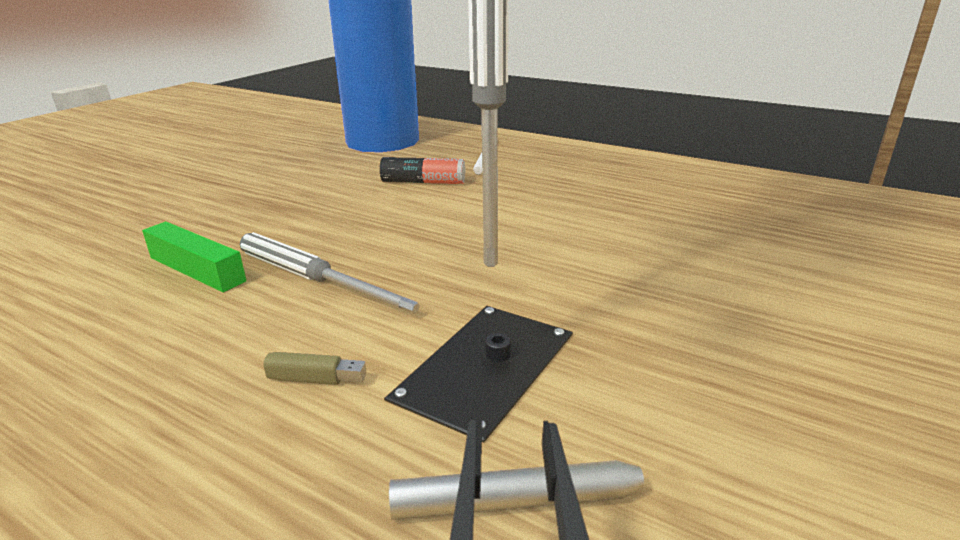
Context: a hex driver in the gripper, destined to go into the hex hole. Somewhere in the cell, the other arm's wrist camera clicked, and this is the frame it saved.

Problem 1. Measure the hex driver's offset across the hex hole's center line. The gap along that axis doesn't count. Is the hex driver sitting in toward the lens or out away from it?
out
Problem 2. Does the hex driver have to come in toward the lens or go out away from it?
in
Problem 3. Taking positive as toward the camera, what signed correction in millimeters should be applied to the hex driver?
+2 mm
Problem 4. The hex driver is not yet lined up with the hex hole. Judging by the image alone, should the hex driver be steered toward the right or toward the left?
Toward the right
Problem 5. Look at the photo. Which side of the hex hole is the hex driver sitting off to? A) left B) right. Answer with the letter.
A
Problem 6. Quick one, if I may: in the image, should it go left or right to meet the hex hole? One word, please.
right
